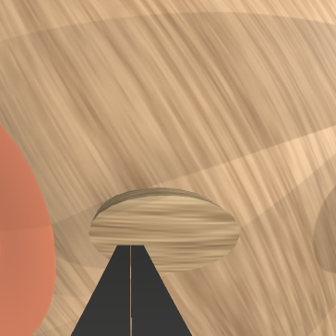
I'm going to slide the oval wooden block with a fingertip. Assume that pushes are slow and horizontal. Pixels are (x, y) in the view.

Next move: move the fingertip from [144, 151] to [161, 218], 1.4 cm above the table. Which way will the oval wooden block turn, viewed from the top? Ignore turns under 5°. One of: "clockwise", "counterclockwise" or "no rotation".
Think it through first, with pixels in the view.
In the view, it goes mostly down.
The center of mass is at [163, 228].
The push's line passes through the center of mass.
Pushing down, through the center of mass, slides it with almost no turn.
Answer: no rotation
